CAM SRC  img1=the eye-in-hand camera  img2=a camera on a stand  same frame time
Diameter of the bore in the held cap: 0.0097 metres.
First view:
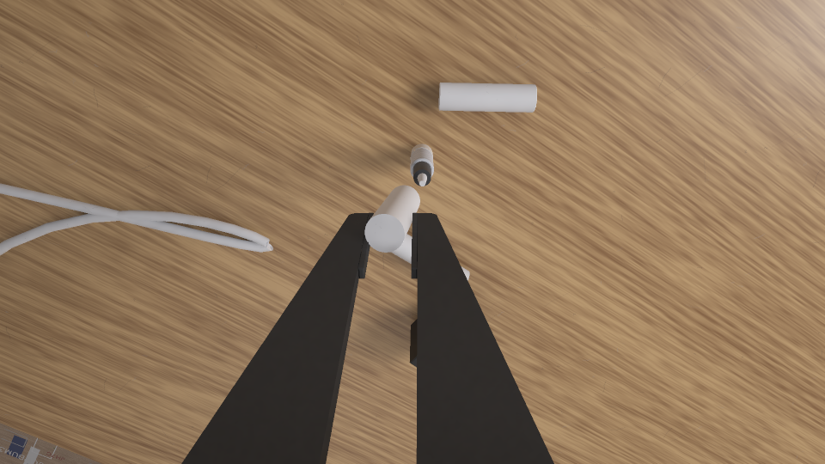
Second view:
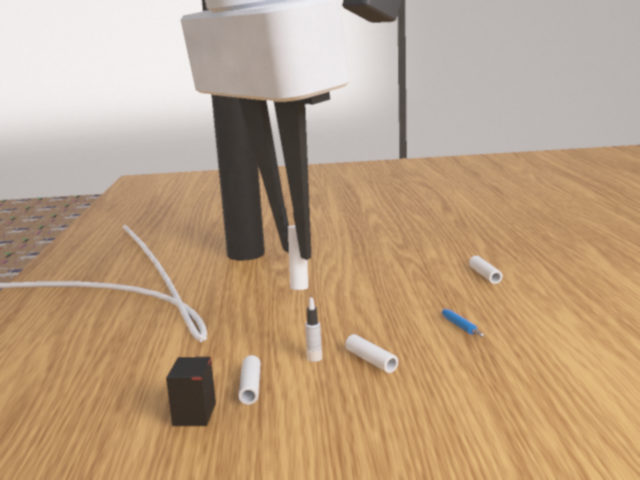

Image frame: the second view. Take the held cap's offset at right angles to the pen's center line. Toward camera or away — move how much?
3.5 mm toward the camera.

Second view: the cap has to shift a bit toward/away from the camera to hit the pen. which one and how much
toward, 3.5 mm

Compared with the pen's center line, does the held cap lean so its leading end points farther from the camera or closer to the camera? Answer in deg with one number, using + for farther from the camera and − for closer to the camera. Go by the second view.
-9

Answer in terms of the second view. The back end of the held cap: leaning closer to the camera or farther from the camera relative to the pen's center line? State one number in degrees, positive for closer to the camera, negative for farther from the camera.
-9

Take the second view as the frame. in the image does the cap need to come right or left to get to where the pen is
right
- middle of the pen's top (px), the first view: (422, 183)
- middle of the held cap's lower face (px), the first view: (404, 200)
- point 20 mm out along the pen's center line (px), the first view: (422, 198)
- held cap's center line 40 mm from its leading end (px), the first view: (388, 227)
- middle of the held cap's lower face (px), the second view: (299, 287)
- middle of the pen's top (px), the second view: (311, 298)
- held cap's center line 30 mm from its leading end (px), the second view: (297, 248)
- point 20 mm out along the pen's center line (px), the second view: (309, 273)
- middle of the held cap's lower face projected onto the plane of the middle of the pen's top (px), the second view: (299, 297)
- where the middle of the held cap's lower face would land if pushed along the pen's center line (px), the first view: (405, 194)

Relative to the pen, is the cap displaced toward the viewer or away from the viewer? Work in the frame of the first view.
Away from the viewer

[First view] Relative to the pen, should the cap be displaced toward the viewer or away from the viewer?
Toward the viewer
